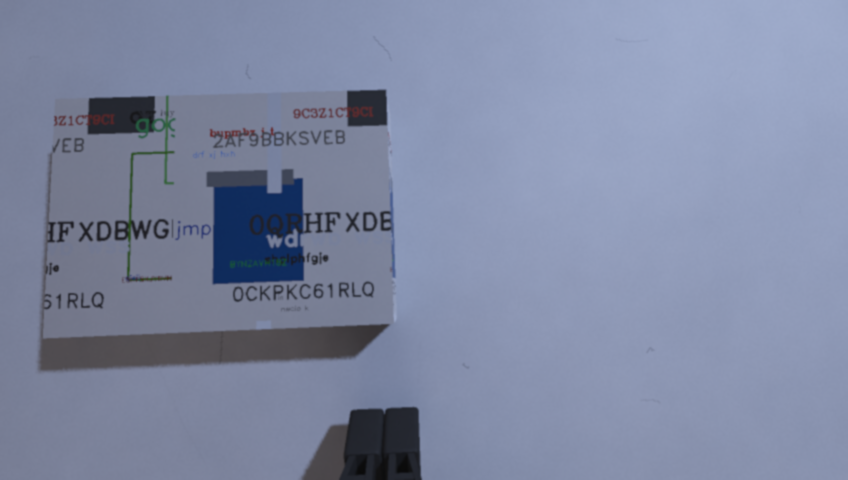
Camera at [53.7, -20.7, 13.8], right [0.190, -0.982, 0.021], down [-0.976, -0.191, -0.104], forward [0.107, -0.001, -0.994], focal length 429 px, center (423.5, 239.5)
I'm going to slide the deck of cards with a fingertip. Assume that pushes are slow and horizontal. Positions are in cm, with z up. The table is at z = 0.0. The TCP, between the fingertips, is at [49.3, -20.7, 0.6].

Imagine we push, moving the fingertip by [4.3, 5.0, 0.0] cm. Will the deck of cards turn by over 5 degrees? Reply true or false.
false
